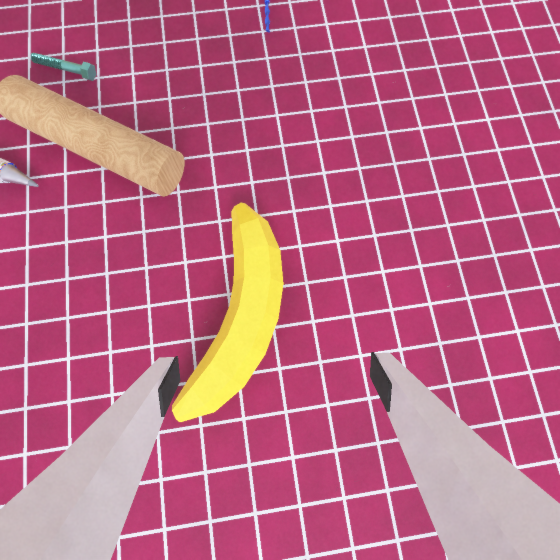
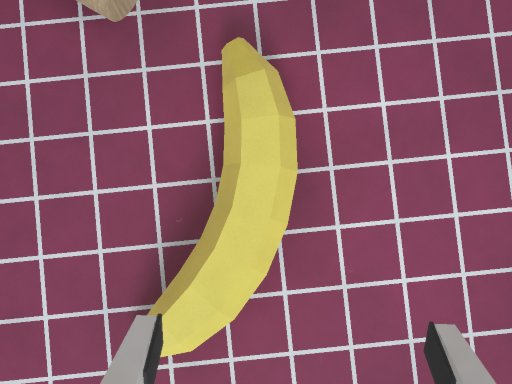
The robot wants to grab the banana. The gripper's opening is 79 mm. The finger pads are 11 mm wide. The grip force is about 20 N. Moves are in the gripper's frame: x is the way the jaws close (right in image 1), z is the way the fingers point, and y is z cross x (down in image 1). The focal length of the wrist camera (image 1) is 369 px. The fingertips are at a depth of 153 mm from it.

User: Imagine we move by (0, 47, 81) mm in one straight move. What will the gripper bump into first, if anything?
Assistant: The banana
